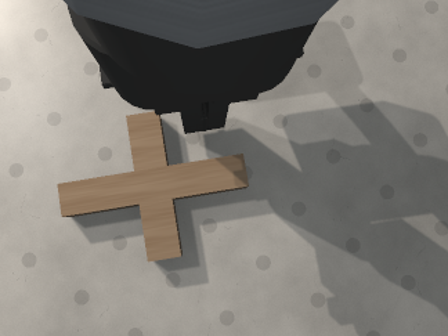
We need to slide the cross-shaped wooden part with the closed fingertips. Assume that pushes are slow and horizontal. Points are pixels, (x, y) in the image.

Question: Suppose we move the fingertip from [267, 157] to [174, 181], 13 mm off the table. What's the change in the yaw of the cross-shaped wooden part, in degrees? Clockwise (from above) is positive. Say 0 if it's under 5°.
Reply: 0

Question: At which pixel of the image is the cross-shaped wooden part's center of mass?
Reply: [154, 186]

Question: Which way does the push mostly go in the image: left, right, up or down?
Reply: left
